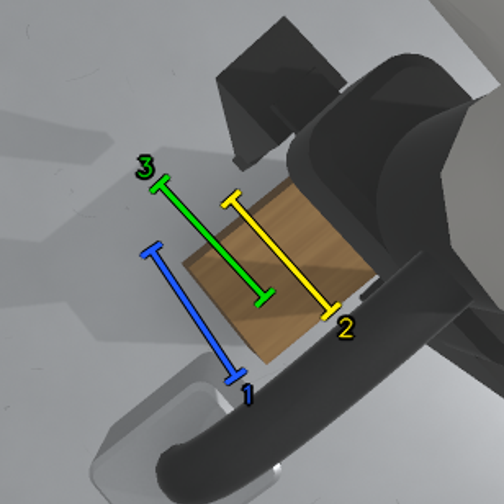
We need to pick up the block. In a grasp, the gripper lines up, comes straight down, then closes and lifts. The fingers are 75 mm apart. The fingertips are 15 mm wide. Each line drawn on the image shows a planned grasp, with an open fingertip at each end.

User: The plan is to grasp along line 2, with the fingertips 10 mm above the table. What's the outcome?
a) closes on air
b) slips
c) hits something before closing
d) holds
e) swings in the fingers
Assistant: d
